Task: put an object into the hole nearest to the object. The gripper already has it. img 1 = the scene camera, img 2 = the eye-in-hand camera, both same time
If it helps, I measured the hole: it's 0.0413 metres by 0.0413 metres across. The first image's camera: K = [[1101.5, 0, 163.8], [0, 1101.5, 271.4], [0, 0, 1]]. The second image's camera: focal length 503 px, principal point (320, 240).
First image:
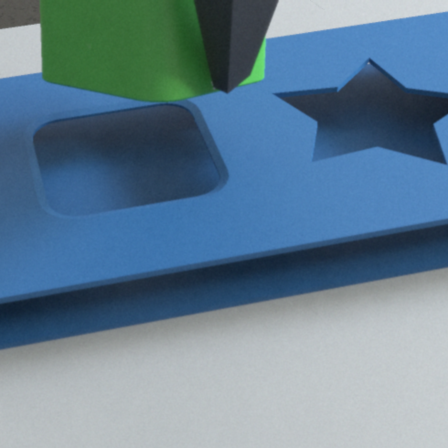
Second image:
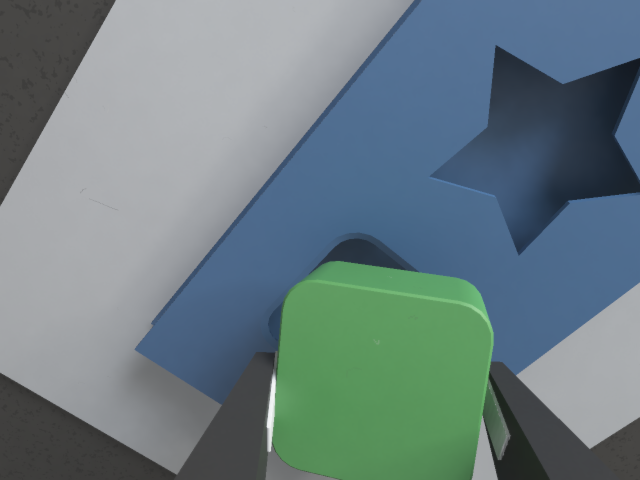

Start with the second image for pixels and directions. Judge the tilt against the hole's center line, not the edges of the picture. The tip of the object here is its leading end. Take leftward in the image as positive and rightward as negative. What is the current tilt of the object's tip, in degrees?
-8°
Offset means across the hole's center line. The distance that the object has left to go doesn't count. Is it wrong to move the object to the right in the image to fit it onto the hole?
Yes
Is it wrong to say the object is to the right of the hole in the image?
No
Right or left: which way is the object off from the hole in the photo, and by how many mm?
Right, 6.2 mm
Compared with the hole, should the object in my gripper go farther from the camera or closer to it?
It should go farther from the camera.
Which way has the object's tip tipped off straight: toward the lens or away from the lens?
Away from the lens, by 18°.
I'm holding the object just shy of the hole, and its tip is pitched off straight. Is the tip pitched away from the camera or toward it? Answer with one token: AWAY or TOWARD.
AWAY
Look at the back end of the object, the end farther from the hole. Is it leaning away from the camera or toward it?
Toward it
